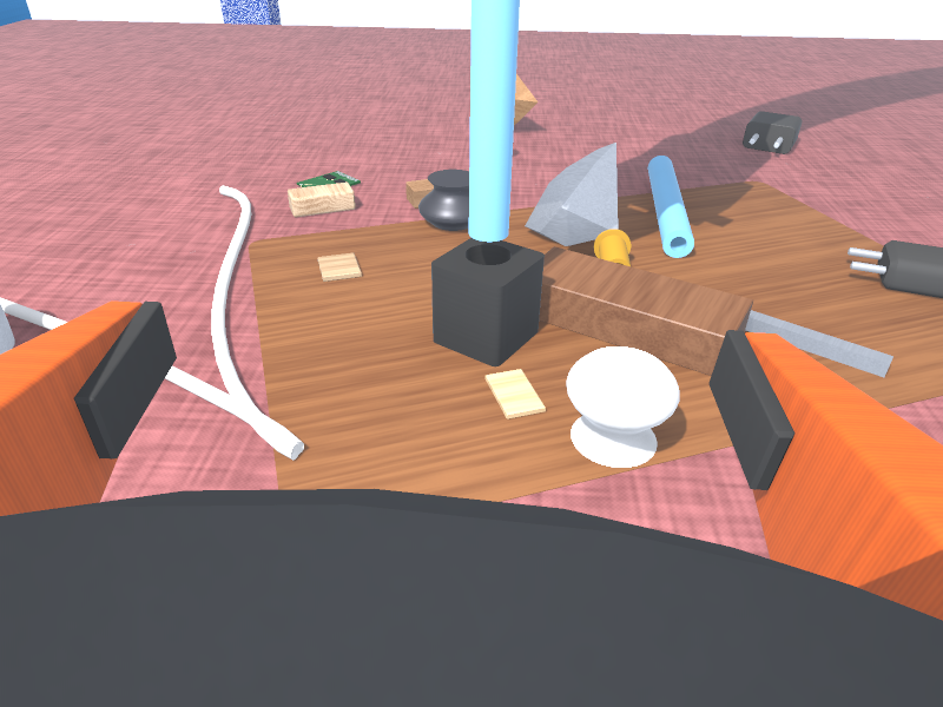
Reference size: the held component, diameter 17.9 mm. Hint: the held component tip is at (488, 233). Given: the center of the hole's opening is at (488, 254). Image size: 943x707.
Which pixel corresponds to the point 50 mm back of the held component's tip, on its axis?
(491, 119)

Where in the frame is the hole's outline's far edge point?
(488, 244)

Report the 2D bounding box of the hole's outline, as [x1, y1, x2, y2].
[465, 244, 511, 265]

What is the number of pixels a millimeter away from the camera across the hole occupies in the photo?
1.0

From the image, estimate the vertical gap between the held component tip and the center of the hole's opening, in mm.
11.4 mm

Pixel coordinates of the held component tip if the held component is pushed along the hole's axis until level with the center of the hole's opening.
(487, 256)

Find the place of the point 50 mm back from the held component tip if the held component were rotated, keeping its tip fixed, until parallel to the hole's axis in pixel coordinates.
(492, 119)
